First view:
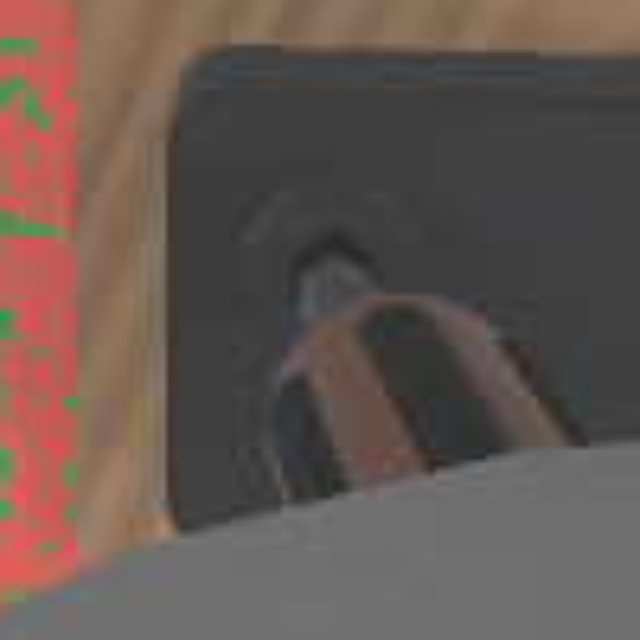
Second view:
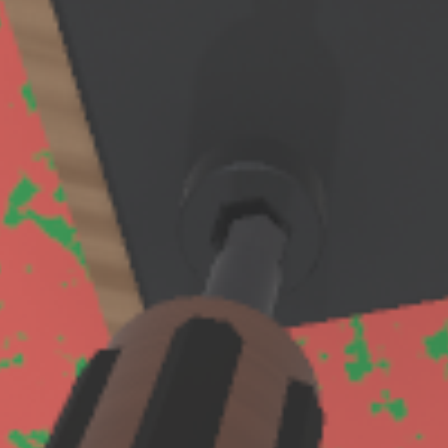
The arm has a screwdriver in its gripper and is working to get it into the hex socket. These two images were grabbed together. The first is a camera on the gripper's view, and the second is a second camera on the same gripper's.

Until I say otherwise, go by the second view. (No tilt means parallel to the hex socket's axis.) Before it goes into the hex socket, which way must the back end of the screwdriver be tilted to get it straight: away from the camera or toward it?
The back end must be tilted 4° away from the camera.

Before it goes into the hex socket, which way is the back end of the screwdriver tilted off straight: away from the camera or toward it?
The back end is tilted 4° toward the camera.

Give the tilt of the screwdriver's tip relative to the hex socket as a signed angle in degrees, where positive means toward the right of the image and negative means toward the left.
+3°

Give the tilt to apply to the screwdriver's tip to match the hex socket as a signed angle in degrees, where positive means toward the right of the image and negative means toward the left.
-3°

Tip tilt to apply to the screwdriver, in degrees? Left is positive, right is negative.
+3°
